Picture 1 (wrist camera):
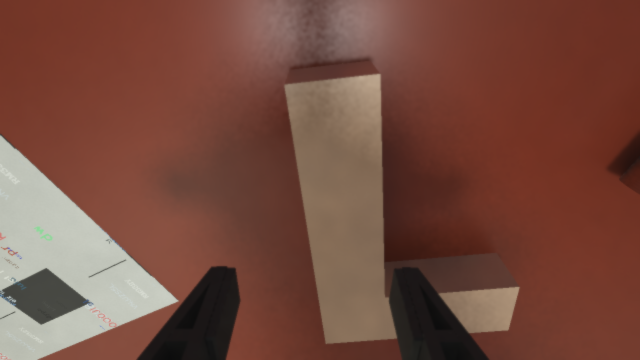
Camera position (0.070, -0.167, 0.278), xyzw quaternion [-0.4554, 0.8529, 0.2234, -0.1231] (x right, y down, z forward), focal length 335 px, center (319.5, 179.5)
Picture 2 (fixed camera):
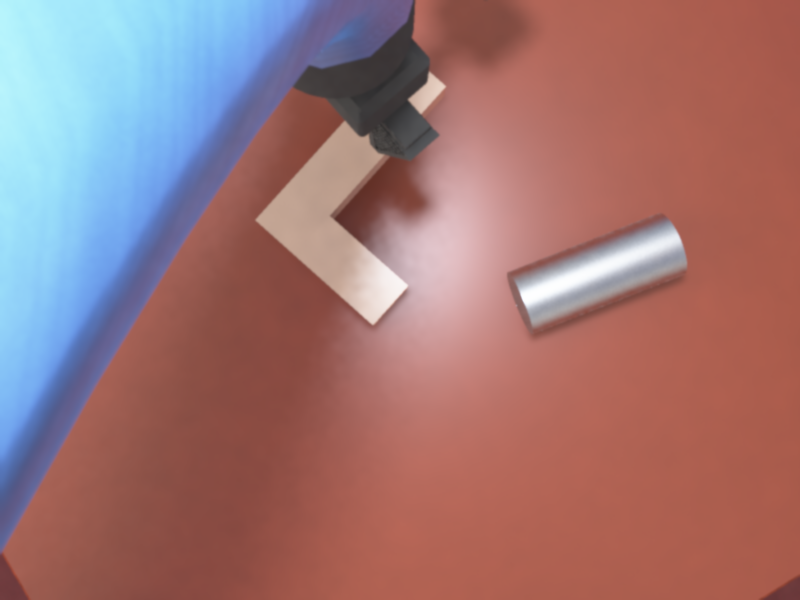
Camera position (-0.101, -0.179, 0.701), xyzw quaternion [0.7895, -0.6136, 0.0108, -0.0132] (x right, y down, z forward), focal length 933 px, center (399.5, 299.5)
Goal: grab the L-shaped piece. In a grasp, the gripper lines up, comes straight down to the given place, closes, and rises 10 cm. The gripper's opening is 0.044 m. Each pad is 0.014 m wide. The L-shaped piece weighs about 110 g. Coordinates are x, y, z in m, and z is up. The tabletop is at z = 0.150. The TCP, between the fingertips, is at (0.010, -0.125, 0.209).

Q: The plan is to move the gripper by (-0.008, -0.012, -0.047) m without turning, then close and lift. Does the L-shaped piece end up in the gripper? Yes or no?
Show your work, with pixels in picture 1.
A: Open fingertips: (296, 196) and (403, 197)
Their height above the table: 0.011 m
Way in: clear.
The fingers overlap it by 0.011 m from their tips.
Width at the pads: 0.030 m
Once gripped, the pads press on it about 5° from head-on.
Weight: about 110 g
Center of mass: (378, 249), 0.033 m horizontally from the middle of where it's gripped
The pads can hold that.
Answer: Yes

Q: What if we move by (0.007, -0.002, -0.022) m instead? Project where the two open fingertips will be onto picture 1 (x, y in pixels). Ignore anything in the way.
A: (242, 218) and (374, 219)

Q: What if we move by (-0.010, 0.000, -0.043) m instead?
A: (275, 218) and (382, 219)
